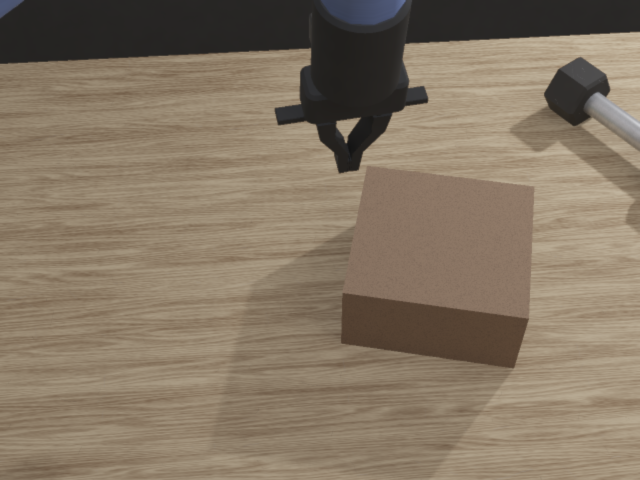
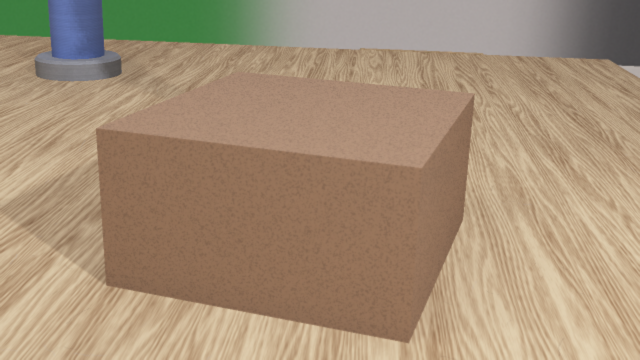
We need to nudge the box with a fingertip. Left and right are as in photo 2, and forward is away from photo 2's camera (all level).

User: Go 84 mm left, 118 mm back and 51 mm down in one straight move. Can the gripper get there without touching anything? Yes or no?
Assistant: Yes
